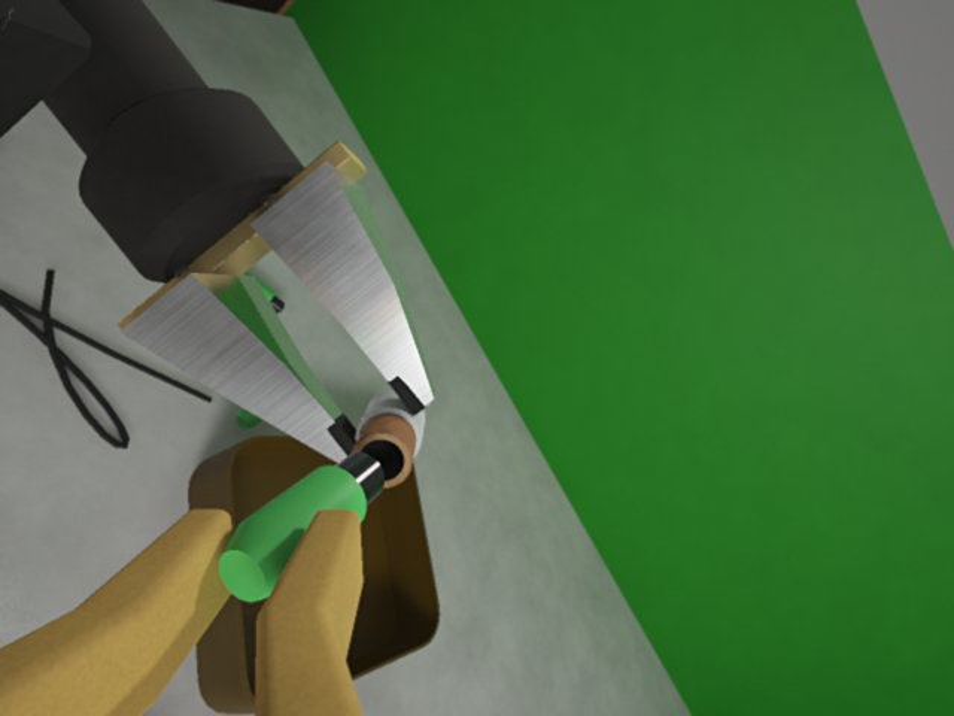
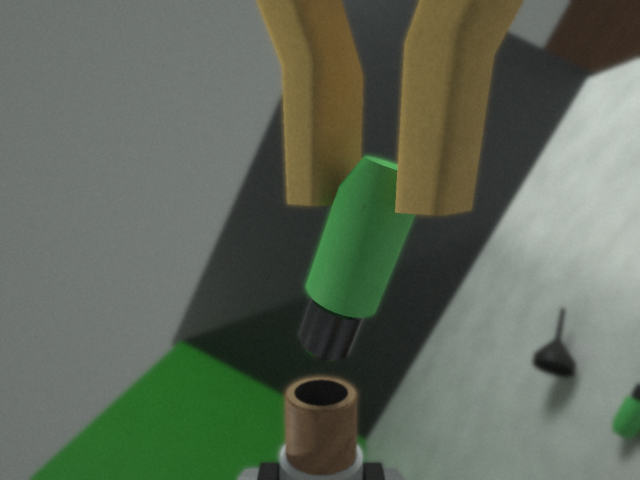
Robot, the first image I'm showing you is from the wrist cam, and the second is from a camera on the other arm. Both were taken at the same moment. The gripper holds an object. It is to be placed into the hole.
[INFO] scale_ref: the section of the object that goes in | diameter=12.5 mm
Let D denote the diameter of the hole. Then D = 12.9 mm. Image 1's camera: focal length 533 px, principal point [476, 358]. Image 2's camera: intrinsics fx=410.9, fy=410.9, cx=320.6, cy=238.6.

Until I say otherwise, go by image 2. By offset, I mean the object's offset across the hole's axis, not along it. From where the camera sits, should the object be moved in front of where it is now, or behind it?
behind
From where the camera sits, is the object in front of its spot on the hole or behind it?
in front
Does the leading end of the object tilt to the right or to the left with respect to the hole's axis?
Left
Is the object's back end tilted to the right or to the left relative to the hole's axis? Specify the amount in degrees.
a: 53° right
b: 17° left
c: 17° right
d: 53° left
c
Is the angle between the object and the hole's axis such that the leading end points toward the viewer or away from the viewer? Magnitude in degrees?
13° away
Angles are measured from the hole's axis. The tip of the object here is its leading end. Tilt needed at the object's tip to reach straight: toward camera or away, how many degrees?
Toward, 13°
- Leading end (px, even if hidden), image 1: [366, 472]
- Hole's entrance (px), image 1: [381, 460]
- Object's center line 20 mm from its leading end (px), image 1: [320, 510]
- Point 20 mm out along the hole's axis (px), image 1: [370, 495]
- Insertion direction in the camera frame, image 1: [-0.04, -0.24, 0.97]
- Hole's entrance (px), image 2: [321, 392]
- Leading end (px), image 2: [321, 348]
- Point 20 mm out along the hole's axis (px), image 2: [321, 310]
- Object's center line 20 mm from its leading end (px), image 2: [350, 272]
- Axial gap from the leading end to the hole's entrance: 12 mm
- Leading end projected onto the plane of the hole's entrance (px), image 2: [321, 398]
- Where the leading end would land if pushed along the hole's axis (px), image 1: [373, 452]
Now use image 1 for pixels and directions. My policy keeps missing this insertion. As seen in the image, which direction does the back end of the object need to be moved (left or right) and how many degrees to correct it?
Right, 20 degrees
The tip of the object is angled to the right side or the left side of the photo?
It is angled to the right side.
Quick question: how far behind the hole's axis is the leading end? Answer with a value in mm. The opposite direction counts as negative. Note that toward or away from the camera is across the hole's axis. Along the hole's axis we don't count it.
-2
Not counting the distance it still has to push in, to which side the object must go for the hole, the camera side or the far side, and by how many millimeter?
To the far side, 2 mm.
